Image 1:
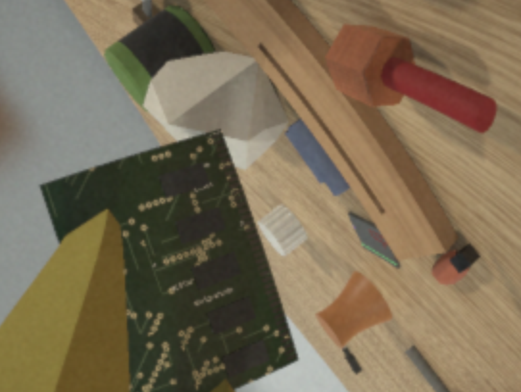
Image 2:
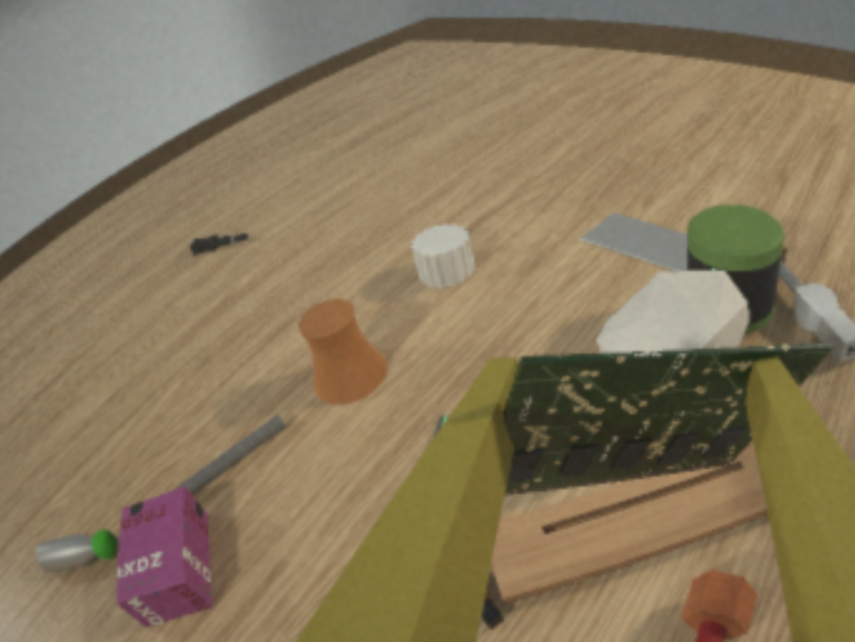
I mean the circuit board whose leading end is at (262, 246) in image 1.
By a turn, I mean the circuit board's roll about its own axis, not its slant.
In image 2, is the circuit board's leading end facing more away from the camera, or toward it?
away
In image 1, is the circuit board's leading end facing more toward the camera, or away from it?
away
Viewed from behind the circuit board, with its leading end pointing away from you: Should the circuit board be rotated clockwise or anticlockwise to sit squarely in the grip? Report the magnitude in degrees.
18.7 degrees clockwise
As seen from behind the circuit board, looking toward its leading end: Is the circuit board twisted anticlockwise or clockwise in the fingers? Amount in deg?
18.7 degrees anticlockwise
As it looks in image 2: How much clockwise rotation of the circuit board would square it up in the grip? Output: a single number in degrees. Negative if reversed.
+18.7
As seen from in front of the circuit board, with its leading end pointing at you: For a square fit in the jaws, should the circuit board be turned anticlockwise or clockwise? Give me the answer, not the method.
anticlockwise
